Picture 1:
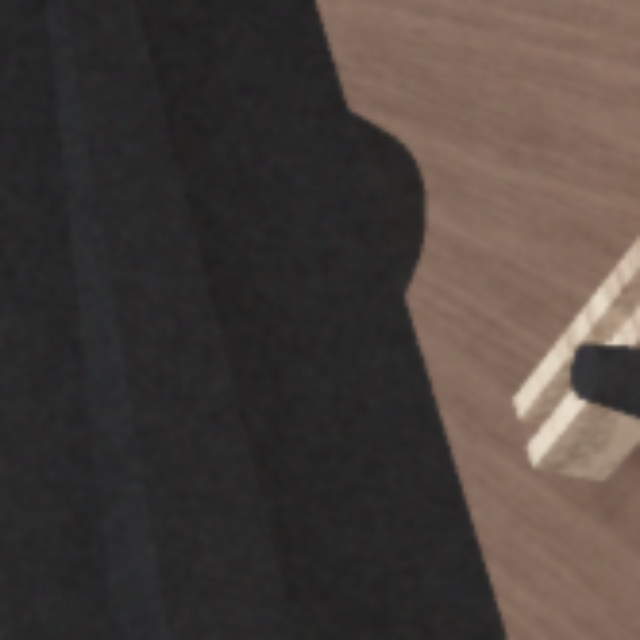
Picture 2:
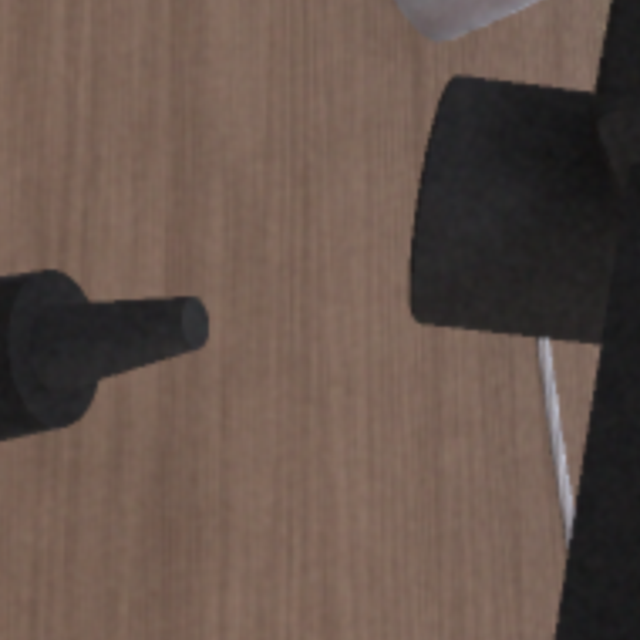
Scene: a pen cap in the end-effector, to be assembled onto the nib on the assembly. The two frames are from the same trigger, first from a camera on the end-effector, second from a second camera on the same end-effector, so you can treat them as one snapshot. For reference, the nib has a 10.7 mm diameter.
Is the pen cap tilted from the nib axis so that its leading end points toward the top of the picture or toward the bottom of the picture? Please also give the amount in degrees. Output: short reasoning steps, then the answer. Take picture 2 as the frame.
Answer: Leading end at [435, 197]
10 mm back along its center line: [595, 217]
If it were straight, that would be at [588, 168]
The difference has a component of 48.4 px toward the bottom of the picture
At about 16.12 px/mm, that's 48.4 / 16.12 = 3.0 mm
Its back end leans asin(3.0 / 10) = 17° that way, so its leading end points toward the top of the picture
Answer: 17° up
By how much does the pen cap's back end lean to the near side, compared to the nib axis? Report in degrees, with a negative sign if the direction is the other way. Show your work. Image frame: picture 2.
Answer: If it were straight, the pen cap would be seen about 69° from end-on
It's seen about 82° from end-on
Its back end leans 82 - 69 = 13° to the far side, so its leading end points to the near side
Answer: -13
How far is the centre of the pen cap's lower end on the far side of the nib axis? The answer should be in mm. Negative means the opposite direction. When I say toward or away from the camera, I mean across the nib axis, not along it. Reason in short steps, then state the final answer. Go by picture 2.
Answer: Picture 2: leading end at [435, 197], nib at [195, 322]
Picture 1: leading end at [332, 249], nib at [584, 371]
Let g be the gap along the axis, d the offset away from picture 2's camera, and s the offset downward in picture 2
s ≈ -4.9 mm
In picture 2 it looks 14.7 mm out along the axis: 0.88 g + 0.47 d + 0.01 s = 14.7
In picture 1 it looks -4.2 mm across the axis (down is positive): -0.99 d - 0.1 s = -4.2
Solving: g = 14.2 mm, d = 4.7 mm
Answer: +4.7
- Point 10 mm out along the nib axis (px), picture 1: [428, 341]
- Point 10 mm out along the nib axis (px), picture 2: [351, 294]
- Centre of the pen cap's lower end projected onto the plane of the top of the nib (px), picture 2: [222, 237]
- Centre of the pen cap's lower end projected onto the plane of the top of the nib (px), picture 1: [545, 292]
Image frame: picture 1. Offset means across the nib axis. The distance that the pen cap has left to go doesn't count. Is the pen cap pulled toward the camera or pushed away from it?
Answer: pushed
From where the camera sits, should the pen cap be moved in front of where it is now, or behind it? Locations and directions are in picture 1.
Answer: in front
